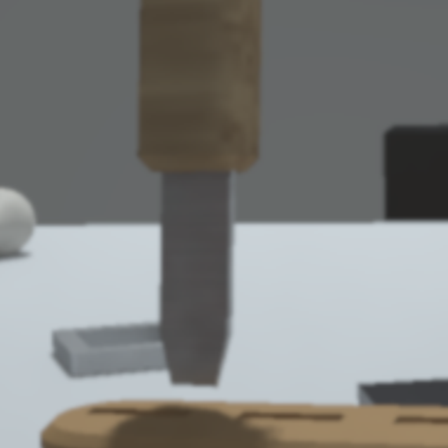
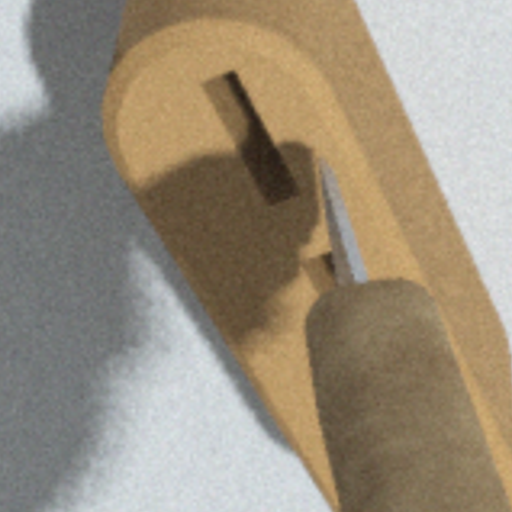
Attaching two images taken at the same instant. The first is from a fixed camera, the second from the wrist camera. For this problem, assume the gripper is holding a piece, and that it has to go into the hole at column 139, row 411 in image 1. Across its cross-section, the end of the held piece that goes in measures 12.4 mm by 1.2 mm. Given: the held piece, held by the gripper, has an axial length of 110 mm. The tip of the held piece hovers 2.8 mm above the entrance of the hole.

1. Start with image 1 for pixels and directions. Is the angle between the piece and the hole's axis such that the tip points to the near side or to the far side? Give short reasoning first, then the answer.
If it were straight, the piece would be seen about 78° from end-on
It's seen about 87° from end-on
Its rear end leans 87 - 78 = 9° to the far side, so its tip points to the near side
Final answer: near side
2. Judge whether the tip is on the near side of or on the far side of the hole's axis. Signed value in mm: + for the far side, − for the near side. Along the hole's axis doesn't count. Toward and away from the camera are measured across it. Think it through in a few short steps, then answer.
Image 1: tip at (194, 386), hole at (139, 411)
Image 2: tip at (324, 192), hole at (252, 140)
Let g be the gap along the axis, d the offset away from image 1's camera, and s the offset to the right in image 1
s ≈ 8.0 mm
In image 1 it looks 3.3 mm out along the axis: 0.97 g + 0.23 d = 3.3
In image 2 it looks 4.0 mm out along the axis: 0.49 g - 0.68 d + 0.54 s = 4.0
Solving: g = 2.8 mm, d = 2.5 mm
Final answer: 2.5
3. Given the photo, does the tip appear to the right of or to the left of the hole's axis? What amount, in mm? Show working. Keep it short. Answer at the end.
Tip at (194, 386), hole at (139, 411)
Gap along the axis ≈ 2.8 mm
Pushed straight in, it lands at (195, 405)
Its miss has a component of 55.9 px right
Scale that way ≈ 6.97 px/mm
Offset = 55.9 / 6.97 = 8.0 mm
Final answer: right, 8.0 mm
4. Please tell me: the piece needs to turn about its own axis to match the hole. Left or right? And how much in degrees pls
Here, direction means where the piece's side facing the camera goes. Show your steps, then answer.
Across its tip, its midline runs from (172, 384) to (217, 387)
Matched to the hole, that would run from (168, 385) to (221, 386)
So it's rolled about 18° left
Final answer: right, 18 degrees
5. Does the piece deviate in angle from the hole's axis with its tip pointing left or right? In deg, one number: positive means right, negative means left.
-4
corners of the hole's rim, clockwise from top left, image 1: (85, 413), (94, 407), (193, 410), (185, 416)
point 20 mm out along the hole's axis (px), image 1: (132, 274)
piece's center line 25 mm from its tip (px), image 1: (197, 213)
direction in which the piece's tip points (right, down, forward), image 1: [-0.02, 1.00, 0.00]
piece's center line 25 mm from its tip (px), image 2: (362, 318)
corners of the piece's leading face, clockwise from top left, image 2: (317, 156), (322, 156), (332, 226), (326, 227)
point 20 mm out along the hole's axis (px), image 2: (241, 248)
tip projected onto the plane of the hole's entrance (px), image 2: (325, 178)
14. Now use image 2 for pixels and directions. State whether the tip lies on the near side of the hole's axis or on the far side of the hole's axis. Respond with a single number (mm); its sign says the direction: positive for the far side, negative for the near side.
3.4
